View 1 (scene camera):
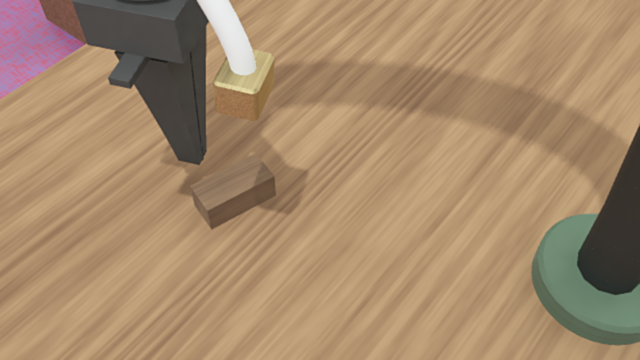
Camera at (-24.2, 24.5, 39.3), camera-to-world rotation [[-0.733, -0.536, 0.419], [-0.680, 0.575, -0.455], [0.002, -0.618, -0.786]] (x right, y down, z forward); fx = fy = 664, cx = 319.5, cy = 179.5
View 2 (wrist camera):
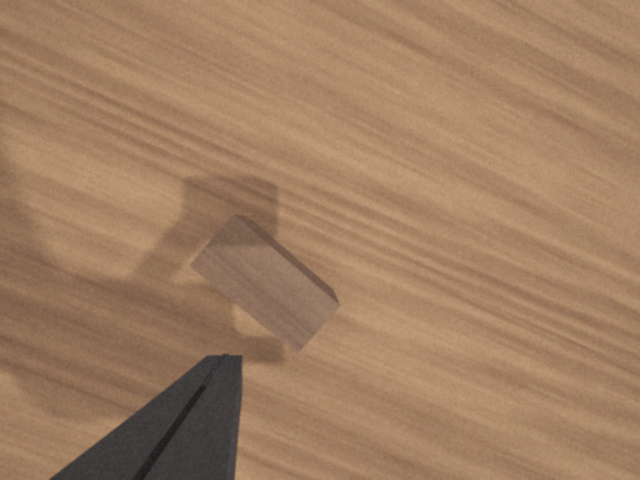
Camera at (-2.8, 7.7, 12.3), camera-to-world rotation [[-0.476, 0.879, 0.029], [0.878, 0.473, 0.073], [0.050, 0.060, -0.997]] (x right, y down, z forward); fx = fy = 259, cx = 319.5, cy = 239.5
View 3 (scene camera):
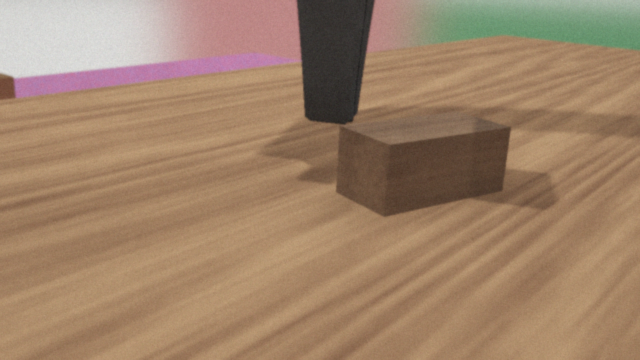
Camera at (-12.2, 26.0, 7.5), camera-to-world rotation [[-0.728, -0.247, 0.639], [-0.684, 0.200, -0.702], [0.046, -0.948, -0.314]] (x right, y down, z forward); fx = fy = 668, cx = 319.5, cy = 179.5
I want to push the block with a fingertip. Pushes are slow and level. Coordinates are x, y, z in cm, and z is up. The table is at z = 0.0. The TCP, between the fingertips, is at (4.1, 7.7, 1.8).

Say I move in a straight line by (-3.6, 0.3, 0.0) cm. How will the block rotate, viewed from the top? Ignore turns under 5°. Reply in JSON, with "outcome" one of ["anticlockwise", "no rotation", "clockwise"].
{"outcome": "anticlockwise"}

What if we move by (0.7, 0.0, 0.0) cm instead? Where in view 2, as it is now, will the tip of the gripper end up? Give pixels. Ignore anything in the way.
(218, 387)

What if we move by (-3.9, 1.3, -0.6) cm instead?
(299, 300)

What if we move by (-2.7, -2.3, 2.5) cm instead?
(172, 310)
